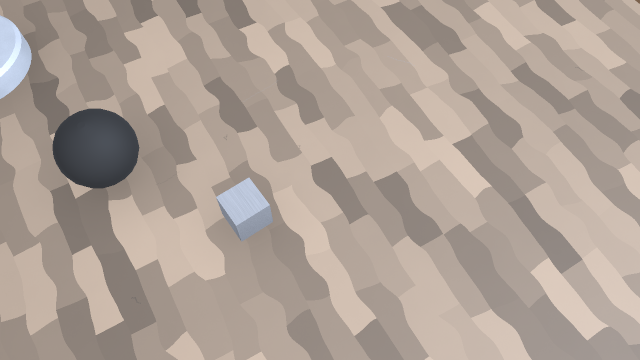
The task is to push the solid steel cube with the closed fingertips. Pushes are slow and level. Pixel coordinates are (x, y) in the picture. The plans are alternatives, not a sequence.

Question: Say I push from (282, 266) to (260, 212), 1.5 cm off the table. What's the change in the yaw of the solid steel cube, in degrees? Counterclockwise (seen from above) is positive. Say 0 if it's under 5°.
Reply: 20

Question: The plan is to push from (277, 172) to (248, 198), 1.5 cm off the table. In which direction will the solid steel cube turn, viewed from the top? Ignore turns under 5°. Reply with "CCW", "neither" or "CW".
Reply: CCW

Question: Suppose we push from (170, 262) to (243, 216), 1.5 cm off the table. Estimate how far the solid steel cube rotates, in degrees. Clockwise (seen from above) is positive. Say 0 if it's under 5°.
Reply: -32

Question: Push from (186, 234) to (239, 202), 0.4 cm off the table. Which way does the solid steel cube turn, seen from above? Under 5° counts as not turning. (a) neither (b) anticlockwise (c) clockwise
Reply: c

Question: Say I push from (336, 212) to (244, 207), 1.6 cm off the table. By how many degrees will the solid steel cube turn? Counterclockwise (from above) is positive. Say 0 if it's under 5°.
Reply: -10

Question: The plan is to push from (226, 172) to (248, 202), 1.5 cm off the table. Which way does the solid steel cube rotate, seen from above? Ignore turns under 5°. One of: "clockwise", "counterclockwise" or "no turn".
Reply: clockwise

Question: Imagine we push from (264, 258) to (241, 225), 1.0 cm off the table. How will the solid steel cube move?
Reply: It slides, and turns clockwise by about 30° (seen from above).

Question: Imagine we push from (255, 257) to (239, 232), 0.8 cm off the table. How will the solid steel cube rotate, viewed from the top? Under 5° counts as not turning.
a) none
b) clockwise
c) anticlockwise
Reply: b

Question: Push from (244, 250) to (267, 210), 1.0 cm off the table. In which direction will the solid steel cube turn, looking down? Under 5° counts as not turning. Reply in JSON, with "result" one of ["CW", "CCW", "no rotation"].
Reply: {"result": "CCW"}

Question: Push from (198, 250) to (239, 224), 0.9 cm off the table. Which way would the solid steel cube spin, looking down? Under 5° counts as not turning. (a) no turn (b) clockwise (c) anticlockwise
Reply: c

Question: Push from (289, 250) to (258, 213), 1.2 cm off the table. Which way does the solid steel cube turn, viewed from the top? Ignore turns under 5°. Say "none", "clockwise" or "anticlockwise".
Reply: anticlockwise
